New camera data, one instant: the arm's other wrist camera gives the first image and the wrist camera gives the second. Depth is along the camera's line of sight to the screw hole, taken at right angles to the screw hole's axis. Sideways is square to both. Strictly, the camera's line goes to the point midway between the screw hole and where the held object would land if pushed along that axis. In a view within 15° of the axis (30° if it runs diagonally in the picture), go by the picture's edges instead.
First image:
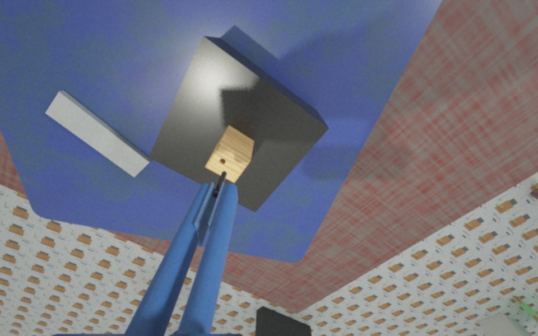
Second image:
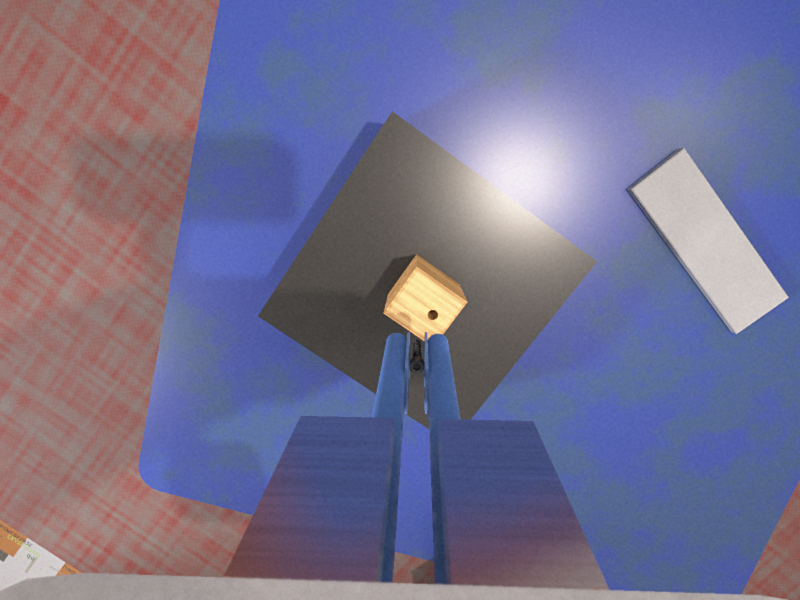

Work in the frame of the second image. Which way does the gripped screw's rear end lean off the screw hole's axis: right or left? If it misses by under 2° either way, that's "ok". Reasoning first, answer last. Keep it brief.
Tip at (417, 343)
20 mm back along its center line: (416, 365)
If it were straight, that would be at (417, 363)
The difference has a component of 0.7 px left
At about 3.32 px/mm, that's 0.7 / 3.32 = 0.2 mm
Its rear end leans asin(0.2 / 20) = 1° that way, so its tip points right
Answer: ok
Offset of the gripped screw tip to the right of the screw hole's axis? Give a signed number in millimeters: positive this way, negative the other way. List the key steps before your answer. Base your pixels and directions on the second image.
Tip at (417, 343), screw hole at (432, 315)
Gap along the axis ≈ 21.8 mm
Pushed straight in, it lands at (416, 326)
Its miss has a component of 16.7 px left
Scale that way ≈ 2.64 px/mm
Offset = 16.7 / 2.64 = 6.3 mm
Answer: -6.3
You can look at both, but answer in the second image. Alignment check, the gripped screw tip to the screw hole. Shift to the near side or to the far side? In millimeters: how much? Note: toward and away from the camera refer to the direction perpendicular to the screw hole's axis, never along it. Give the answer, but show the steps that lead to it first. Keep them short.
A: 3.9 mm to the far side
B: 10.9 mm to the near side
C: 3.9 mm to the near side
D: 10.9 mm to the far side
The second image: tip at (417, 343), screw hole at (432, 315)
The first image: tip at (224, 173), screw hole at (222, 161)
Let g be the gap along the axis, d the offset away from the second image's camera, and s the offset to the right in the second image
s ≈ -6.3 mm
In the second image it looks 8.9 mm out along the axis: 0.25 g + 0.97 d + 0.06 s = 8.9
In the first image it looks 5.7 mm out along the axis: 0.52 g - 0.74 d + 0.43 s = 5.7
Solving: g = 21.8 mm, d = 3.9 mm
Answer: C
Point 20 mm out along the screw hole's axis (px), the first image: (215, 177)
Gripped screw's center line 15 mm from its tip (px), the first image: (219, 188)
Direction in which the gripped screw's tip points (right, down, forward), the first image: [0.00, -0.48, 0.88]
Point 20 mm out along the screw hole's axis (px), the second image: (434, 329)
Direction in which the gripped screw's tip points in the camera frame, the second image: [0.04, -0.25, 0.97]
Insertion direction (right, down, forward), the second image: [0.03, -0.22, 0.97]
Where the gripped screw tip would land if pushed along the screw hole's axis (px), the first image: (230, 155)
